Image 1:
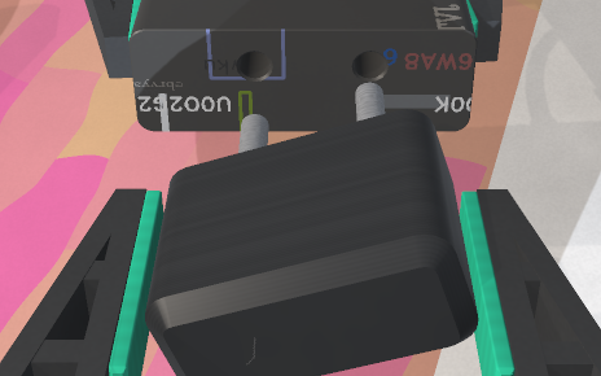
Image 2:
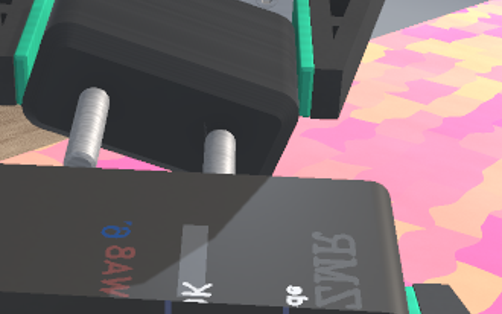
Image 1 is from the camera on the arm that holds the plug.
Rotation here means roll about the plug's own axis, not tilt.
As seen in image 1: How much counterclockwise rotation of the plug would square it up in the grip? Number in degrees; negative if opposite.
-18

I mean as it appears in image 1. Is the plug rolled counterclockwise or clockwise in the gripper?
counterclockwise

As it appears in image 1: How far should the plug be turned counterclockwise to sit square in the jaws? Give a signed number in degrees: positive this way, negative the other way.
-18

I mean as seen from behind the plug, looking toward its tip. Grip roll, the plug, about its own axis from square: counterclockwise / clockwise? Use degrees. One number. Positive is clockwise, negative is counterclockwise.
-18

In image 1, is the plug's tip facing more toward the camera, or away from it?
away
